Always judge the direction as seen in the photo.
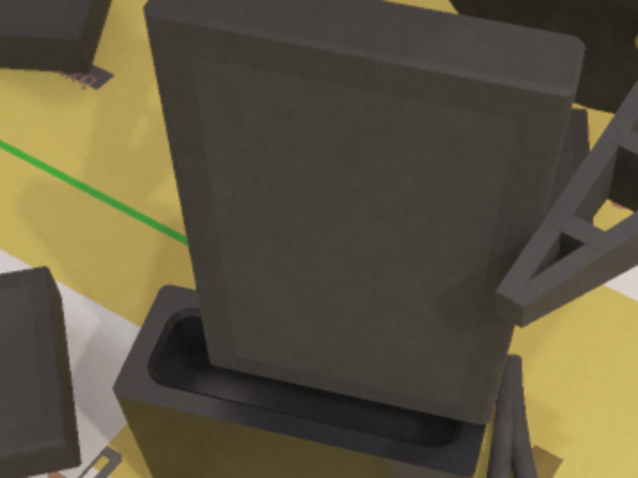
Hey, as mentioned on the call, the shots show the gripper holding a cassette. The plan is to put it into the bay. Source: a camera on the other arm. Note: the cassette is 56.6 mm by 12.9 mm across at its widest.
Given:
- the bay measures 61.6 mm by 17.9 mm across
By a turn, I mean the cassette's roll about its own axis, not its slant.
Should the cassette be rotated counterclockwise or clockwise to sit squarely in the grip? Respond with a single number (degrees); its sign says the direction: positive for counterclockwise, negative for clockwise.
-21.9
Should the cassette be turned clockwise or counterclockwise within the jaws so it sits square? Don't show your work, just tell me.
Clockwise
